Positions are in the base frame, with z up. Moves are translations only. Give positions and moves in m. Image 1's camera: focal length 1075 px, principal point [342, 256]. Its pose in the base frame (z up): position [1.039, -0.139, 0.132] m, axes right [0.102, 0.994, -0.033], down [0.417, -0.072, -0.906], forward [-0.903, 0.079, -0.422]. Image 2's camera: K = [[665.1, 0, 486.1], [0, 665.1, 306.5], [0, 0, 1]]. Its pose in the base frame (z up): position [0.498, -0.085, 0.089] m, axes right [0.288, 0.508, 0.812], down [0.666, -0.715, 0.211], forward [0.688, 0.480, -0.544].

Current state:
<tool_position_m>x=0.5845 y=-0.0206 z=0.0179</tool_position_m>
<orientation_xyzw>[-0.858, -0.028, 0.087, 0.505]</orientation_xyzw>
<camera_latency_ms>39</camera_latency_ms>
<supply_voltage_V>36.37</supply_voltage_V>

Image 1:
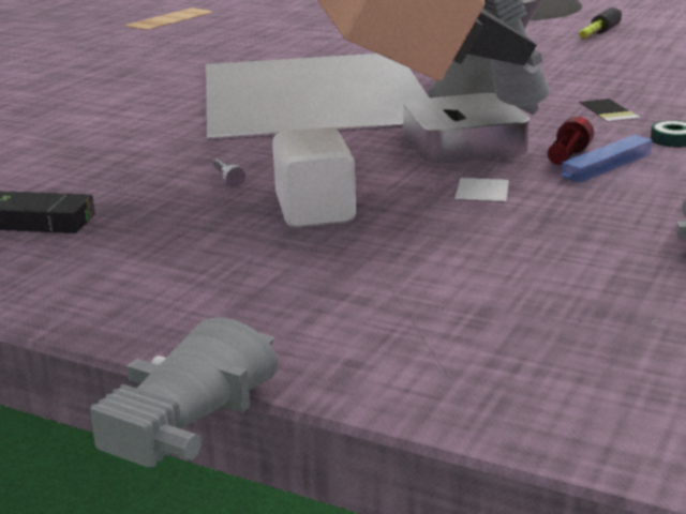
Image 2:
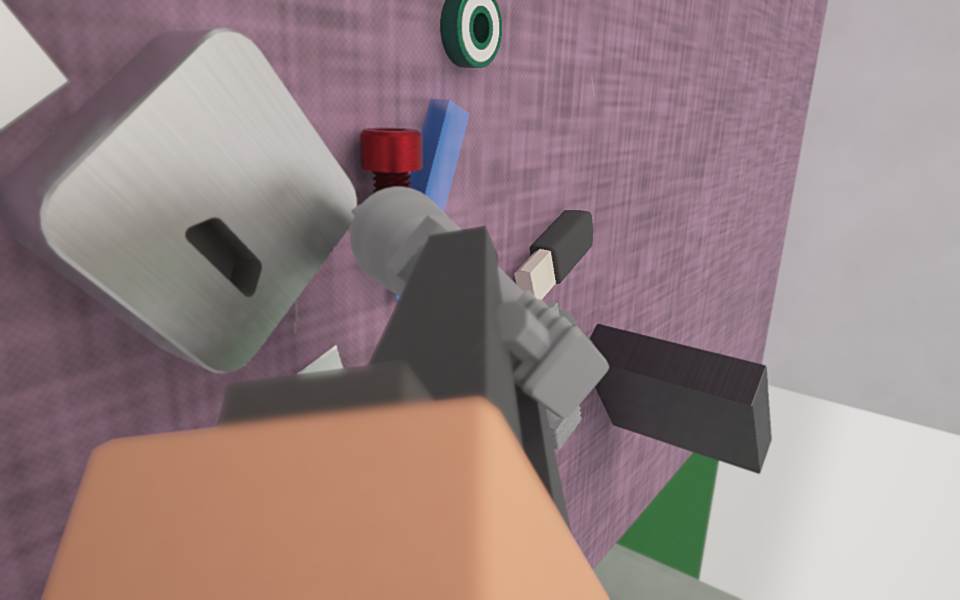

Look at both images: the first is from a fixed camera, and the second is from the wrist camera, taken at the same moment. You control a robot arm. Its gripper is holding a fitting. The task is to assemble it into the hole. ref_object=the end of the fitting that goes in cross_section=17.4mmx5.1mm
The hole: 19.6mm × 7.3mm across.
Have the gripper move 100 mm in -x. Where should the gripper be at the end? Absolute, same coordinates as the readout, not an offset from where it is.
x=0.4845 y=-0.0206 z=0.0179
